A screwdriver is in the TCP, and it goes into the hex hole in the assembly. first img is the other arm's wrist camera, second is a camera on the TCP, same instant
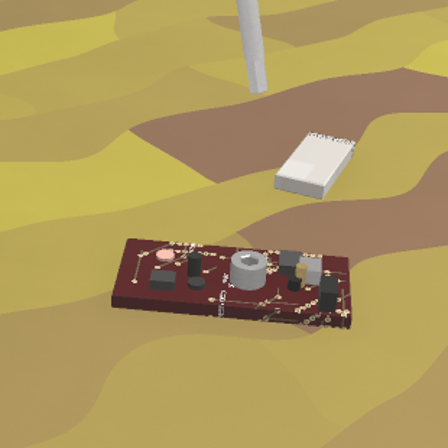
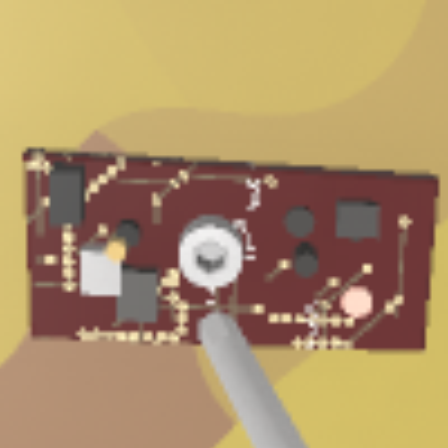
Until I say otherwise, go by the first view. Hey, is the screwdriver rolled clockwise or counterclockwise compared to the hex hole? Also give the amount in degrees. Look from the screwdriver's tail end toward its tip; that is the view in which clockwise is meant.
Hard to tell from this view: probably between 13° clockwise and 21° counterclockwise. A closer look or another angle would help.

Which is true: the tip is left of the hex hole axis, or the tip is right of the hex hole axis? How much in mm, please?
Left, 1.9 mm

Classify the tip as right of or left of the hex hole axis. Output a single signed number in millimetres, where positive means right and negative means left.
-1.9

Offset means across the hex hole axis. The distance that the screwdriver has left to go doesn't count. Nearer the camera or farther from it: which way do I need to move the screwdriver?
Farther from it.

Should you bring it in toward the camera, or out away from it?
Out away from it

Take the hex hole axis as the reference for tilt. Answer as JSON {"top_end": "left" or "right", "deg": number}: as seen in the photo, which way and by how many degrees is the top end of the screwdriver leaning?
{"top_end": "left", "deg": 12}

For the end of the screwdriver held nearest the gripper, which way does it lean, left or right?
left

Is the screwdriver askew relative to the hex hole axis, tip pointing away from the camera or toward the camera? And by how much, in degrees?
Toward, 1°
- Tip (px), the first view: [259, 90]
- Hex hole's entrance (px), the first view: [249, 260]
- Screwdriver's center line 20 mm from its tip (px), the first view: [249, 21]
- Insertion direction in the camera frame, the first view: [-0.04, 0.80, 0.59]
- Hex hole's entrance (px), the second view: [210, 257]
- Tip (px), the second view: [215, 327]
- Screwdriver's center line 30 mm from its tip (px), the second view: [263, 415]
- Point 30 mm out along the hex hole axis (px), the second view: [206, 311]
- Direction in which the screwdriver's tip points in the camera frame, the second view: [-0.38, -0.44, 0.81]
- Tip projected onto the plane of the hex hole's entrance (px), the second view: [222, 210]
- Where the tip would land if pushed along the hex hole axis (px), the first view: [242, 274]
